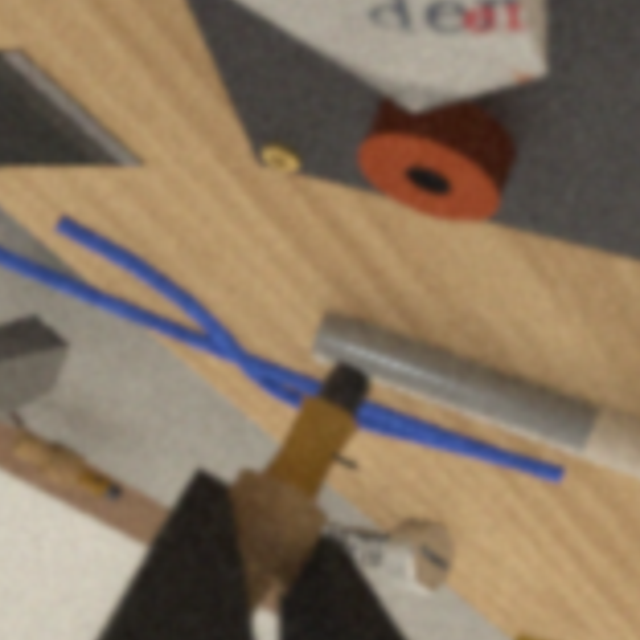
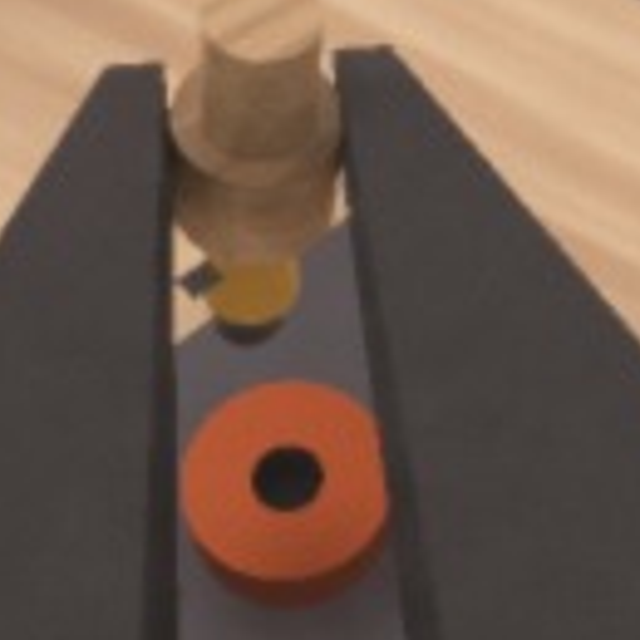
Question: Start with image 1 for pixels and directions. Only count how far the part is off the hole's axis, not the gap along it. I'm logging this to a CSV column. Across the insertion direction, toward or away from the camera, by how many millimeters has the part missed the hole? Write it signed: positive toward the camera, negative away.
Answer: -2.3

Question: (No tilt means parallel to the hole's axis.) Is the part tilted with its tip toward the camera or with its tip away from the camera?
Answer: It's tilted 2° with its tip toward the camera.

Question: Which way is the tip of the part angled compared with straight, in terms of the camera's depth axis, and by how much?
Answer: Toward the camera, 2°

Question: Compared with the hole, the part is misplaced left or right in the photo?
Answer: Right

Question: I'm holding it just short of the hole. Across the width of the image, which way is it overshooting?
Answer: To the right.

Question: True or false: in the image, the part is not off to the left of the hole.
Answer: True

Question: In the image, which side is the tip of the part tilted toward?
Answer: Right
